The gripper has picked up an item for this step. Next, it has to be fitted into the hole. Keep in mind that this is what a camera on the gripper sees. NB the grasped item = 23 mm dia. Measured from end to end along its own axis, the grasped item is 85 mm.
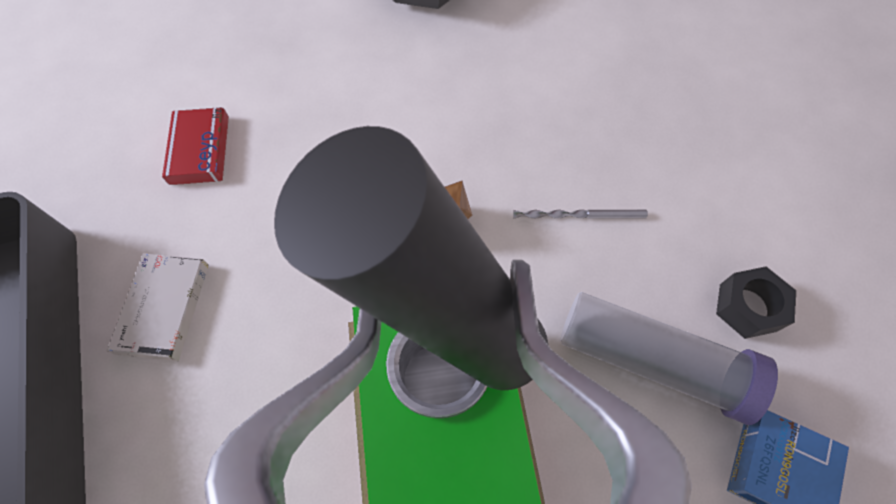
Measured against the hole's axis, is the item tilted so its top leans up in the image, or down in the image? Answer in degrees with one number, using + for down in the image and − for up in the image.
+1
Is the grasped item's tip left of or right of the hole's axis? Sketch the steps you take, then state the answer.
Tip at (505, 346), hole at (439, 362)
Gap along the axis ≈ 15.6 mm
Pushed straight in, it lands at (500, 360)
Its miss has a component of 61.2 px right
Scale that way ≈ 3.4 px/mm
Offset = 61.2 / 3.4 = 18.0 mm
Final answer: right
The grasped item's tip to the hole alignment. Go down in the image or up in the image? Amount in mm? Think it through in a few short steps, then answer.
Tip at (505, 346), hole at (439, 362)
Gap along the axis ≈ 15.6 mm
Pushed straight in, it lands at (500, 360)
Its miss has a component of 1.6 px up in the image
Scale that way ≈ 3.38 px/mm
Offset = 1.6 / 3.38 = 0.5 mm
Final answer: down, 0.5 mm
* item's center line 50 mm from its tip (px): (439, 284)
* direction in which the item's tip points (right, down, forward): [0.34, 0.38, 0.86]
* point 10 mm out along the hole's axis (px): (438, 353)
